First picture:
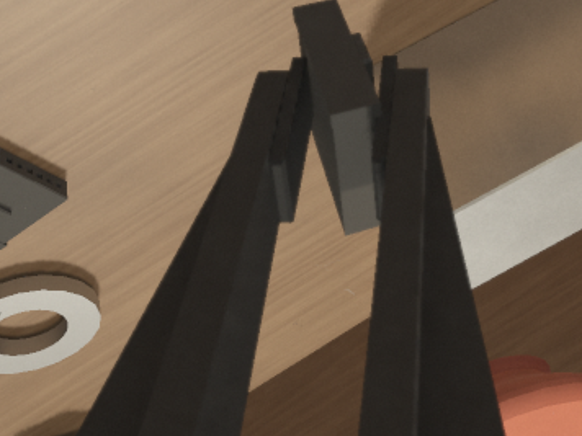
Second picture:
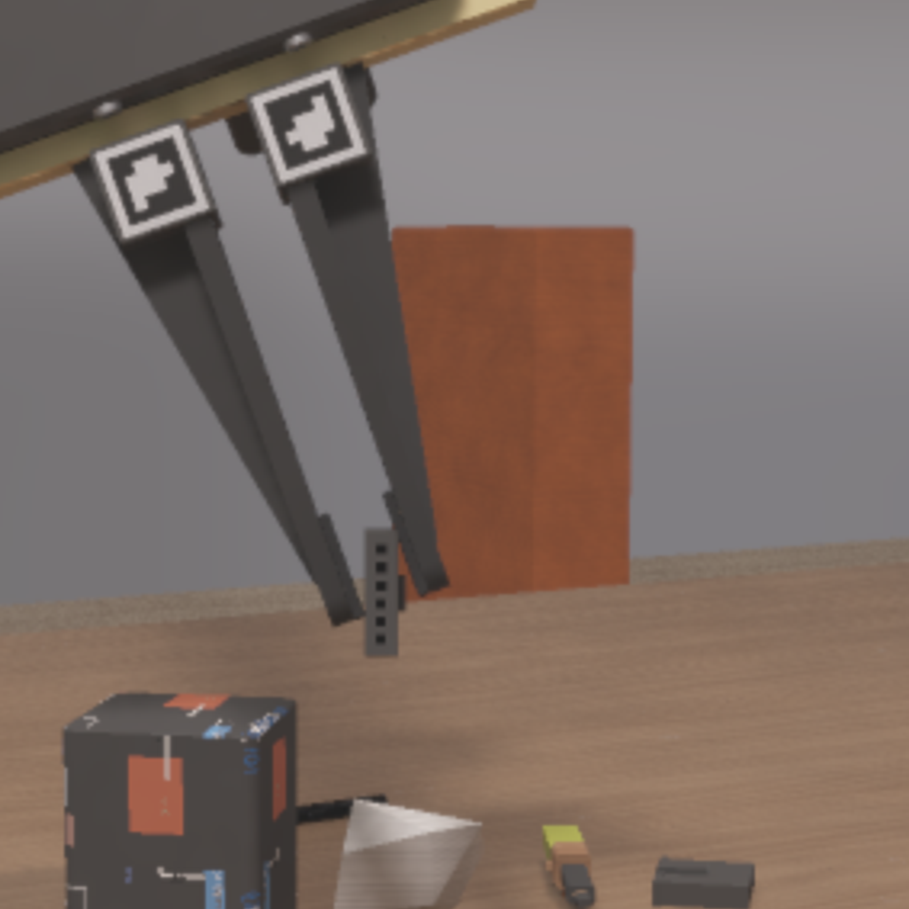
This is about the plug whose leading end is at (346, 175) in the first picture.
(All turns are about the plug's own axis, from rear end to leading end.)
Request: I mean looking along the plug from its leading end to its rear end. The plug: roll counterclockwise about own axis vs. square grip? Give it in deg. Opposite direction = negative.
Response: -20
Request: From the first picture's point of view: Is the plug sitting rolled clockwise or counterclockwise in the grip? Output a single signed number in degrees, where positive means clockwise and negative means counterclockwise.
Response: -20
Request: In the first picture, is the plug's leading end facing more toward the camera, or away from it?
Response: Away
